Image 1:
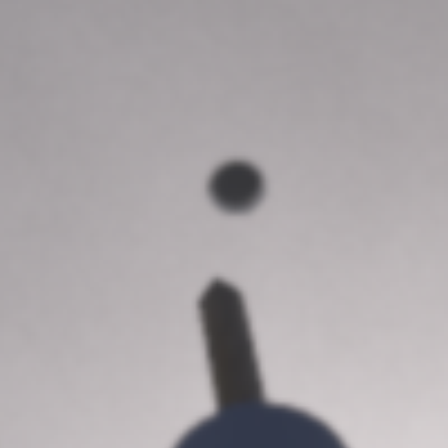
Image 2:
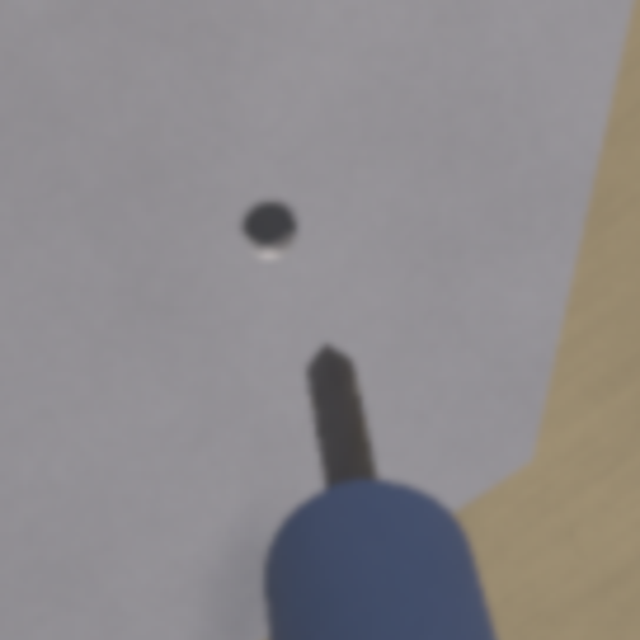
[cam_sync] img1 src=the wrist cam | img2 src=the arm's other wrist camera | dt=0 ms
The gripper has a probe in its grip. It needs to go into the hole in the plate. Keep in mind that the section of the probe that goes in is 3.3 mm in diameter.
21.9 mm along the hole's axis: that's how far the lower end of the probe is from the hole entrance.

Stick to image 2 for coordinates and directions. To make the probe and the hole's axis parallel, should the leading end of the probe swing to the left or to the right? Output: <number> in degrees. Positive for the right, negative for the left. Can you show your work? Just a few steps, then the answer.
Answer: Leading end at (326, 346)
30 mm back along its center line: (361, 535)
If it were straight, that would be at (383, 543)
The difference has a component of 19.1 px to the left
At about 17.67 px/mm, that's 19.1 / 17.67 = 1.1 mm
Its rear end leans asin(1.1 / 30) = 2° that way, so its leading end points to the right
Final answer: -2

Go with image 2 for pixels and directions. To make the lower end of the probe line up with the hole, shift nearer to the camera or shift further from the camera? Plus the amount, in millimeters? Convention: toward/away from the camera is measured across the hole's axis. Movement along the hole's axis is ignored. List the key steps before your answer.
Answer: Image 2: leading end at (326, 346), hole at (269, 229)
Image 1: leading end at (216, 279), hole at (236, 187)
Let g be the gap along the axis, d the offset away from image 2's camera, and s the offset to the right in image 2
s ≈ 1.6 mm
In image 2 it looks 8.7 mm out along the axis: 0.34 g + 0.94 d - 0.01 s = 8.7
In image 1 it looks 6.4 mm out along the axis: 0.31 g - 0.84 d + 0.45 s = 6.4
Solving: g = 21.9 mm, d = 1.3 mm
Final answer: 1.3 mm nearer

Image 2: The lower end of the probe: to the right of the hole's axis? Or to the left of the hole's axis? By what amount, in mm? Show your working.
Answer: Leading end at (326, 346), hole at (269, 229)
Gap along the axis ≈ 21.9 mm
Pushed straight in, it lands at (294, 239)
Its miss has a component of 21.3 px to the right
Scale that way ≈ 13.18 px/mm
Offset = 21.3 / 13.18 = 1.6 mm
Final answer: 1.6 mm right
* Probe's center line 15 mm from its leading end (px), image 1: (232, 359)
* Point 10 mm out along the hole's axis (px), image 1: (240, 228)
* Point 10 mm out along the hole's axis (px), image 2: (282, 274)
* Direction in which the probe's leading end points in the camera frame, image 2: [0.01, -0.37, 0.93]
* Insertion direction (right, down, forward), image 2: [-0.03, -0.38, 0.92]
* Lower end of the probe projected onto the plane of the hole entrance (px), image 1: (210, 184)

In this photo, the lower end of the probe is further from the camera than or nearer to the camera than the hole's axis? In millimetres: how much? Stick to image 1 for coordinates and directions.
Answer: 0.4 mm nearer
